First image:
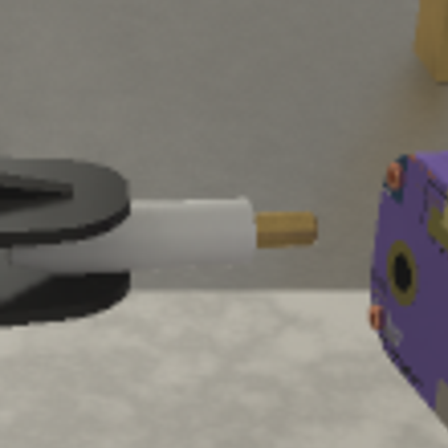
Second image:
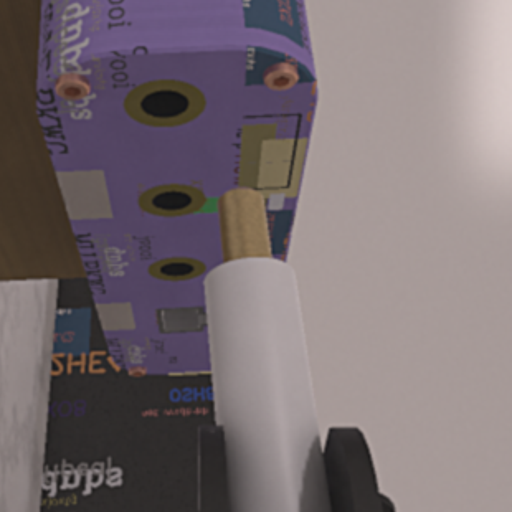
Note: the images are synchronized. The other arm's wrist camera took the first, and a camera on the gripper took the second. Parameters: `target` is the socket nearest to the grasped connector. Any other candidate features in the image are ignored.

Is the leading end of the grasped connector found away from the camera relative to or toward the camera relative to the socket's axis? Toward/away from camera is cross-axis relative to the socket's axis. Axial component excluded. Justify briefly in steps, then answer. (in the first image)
The first image: tip at (314, 228), socket at (402, 273)
The second image: tip at (239, 195), socket at (164, 104)
Let g be the gap along the axis, d the offset away from the first image's camera, and s the offset downward in the first image
s ≈ -8.4 mm
In the first image it looks 12.6 mm out along the axis: 0.9 g + 0.44 d + 0.01 s = 12.6
In the second image it looks 11.1 mm out along the axis: 0.82 g - 0.5 d + 0.29 s = 11.1
Solving: g = 15.2 mm, d = -2.2 mm
Final answer: toward
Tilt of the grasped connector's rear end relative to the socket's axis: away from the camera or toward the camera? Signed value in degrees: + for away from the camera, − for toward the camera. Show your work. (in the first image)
If it were straight, the grasped connector would be seen about 67° from end-on
It's seen about 70° from end-on
Its rear end leans 70 - 67 = 3° away from the camera, so its tip points toward the camera
Final answer: 3
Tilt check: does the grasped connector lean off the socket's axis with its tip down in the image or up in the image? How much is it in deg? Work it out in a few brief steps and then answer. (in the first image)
Tip at (314, 228)
30 mm back along its center line: (122, 237)
If it were straight, that would be at (125, 246)
The difference has a component of 9.9 px up in the image
At about 6.85 px/mm, that's 9.9 / 6.85 = 1.4 mm
Its rear end leans asin(1.4 / 30) = 3° that way, so its tip points down in the image
Final answer: down, 3°
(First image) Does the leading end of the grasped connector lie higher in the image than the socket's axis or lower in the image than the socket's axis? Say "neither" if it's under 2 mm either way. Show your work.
Tip at (314, 228), socket at (402, 273)
Gap along the axis ≈ 15.2 mm
Pushed straight in, it lands at (402, 219)
Its miss has a component of 53.1 px up in the image
Scale that way ≈ 6.31 px/mm
Offset = 53.1 / 6.31 = 8.4 mm
Final answer: higher
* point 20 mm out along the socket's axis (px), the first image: (285, 286)
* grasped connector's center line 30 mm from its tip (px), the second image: (270, 453)
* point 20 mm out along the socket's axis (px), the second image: (170, 243)
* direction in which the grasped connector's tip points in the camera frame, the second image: [-0.07, -0.82, 0.56]
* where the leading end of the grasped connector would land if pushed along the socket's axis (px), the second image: (230, 91)
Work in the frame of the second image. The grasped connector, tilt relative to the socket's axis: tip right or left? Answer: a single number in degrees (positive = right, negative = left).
-1
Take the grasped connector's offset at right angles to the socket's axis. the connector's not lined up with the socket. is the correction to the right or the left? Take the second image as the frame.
to the left
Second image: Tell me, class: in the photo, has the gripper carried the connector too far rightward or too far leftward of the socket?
It has carried it too far rightward.
